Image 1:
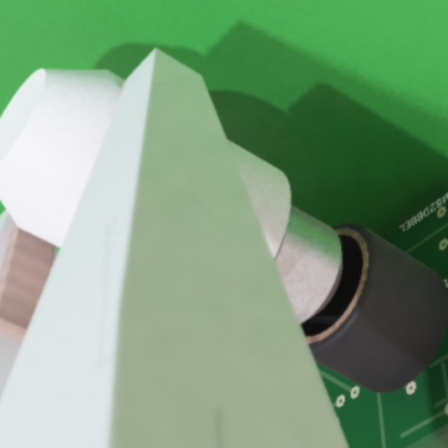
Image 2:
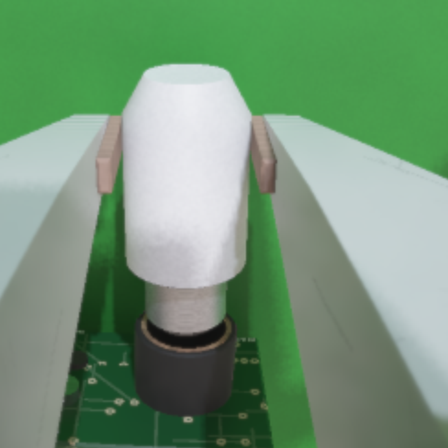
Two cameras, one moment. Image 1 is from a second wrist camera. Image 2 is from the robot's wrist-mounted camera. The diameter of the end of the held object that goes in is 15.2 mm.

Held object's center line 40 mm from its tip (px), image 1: [73, 152]
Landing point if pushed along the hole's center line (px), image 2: [185, 325]
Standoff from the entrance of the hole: 1.3 mm
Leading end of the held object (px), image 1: [316, 281]
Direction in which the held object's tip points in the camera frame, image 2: [-0.01, 0.94, 0.34]
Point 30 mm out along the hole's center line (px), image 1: [154, 186]
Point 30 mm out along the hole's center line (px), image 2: [193, 183]
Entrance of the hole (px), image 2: [186, 325]
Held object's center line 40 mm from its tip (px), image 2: [186, 122]
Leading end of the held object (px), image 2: [185, 320]
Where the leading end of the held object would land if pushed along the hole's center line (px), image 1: [323, 285]
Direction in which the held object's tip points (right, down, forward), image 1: [0.77, 0.48, 0.41]
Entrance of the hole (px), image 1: [324, 284]
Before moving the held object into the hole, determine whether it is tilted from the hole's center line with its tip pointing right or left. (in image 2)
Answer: Right
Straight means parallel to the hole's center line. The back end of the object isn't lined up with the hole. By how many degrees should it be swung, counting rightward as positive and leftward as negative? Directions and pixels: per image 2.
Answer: +2.4°
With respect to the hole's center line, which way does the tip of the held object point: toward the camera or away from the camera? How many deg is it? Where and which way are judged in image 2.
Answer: Away, 0.2°
